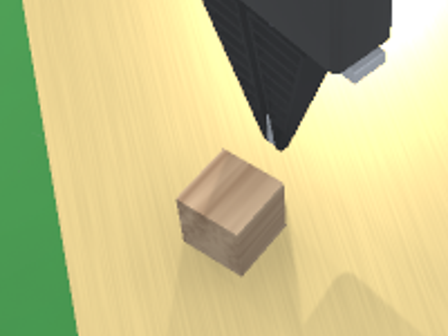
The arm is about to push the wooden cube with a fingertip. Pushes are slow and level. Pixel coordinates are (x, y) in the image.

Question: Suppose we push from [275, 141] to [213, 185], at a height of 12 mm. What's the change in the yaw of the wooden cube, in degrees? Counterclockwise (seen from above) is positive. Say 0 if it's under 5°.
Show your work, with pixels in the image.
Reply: In the image, it goes mostly left.
The center of mass is at [232, 212].
The push's line passes above the center of mass.
Pushing left, above the center of mass, turns it counterclockwise.
Answer: 21
